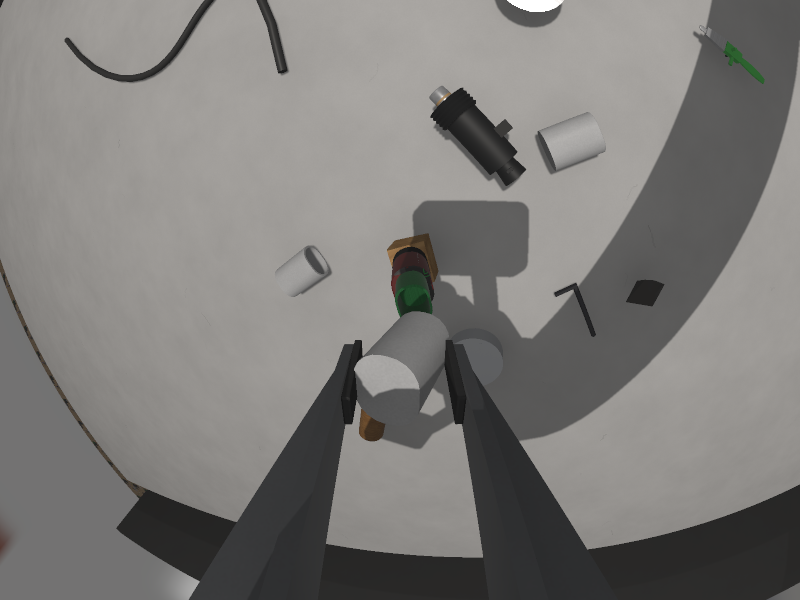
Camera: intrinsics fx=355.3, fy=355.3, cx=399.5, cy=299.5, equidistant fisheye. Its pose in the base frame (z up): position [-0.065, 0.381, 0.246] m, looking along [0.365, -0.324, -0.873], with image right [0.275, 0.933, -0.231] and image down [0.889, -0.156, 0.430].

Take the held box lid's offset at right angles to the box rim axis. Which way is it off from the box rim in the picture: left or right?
Right
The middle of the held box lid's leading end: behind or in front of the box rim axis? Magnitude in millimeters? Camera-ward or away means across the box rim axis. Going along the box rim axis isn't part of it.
0.0 mm
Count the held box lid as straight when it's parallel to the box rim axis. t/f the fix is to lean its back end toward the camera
false
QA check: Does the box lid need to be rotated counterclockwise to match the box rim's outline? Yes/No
Yes
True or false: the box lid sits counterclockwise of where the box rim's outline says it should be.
False.
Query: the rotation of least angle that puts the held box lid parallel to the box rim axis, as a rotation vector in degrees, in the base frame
[-20, 6, -2]
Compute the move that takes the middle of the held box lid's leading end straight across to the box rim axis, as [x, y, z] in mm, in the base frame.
[-0.3, -1.7, 0.4]
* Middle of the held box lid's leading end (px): (421, 342)
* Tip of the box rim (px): (413, 305)
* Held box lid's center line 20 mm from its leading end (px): (401, 371)
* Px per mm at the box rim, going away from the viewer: 2.0
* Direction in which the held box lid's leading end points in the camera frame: [0.37, -0.34, 0.86]
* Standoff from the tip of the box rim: 34.7 mm
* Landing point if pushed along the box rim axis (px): (417, 304)
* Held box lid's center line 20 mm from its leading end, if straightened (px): (424, 374)
